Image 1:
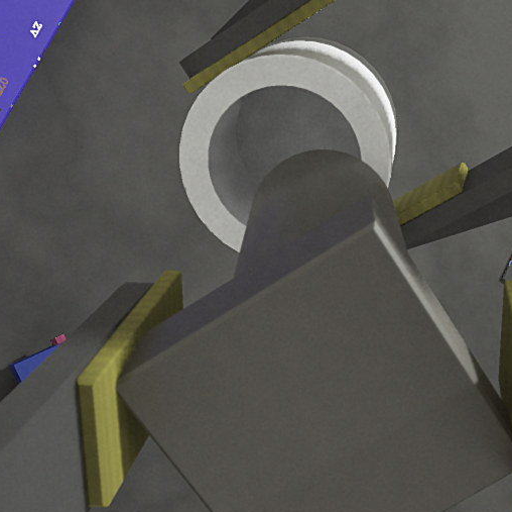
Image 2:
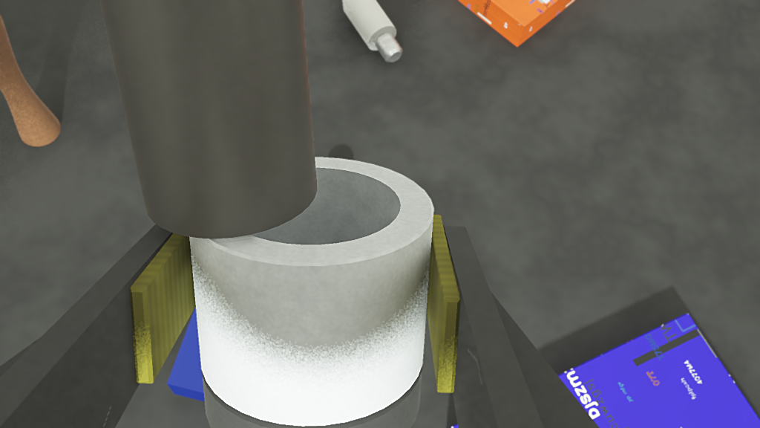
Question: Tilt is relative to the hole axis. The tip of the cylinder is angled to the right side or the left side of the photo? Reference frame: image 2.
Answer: It is angled to the right side.
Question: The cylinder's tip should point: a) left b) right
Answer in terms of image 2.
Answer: a
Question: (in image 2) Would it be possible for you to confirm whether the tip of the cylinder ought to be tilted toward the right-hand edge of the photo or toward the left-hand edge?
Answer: It ought to be tilted toward the left-hand edge.
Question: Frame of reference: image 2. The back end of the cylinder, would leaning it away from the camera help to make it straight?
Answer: Yes
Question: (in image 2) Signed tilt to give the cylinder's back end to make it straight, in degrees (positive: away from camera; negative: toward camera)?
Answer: +4°
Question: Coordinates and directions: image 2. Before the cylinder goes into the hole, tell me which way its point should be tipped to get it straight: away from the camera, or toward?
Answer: Toward
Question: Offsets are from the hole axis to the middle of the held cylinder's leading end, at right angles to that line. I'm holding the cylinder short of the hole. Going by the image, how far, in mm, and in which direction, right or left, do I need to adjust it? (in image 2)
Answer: 13 mm, right
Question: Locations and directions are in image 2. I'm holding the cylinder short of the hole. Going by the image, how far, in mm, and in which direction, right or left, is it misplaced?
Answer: 13 mm, left
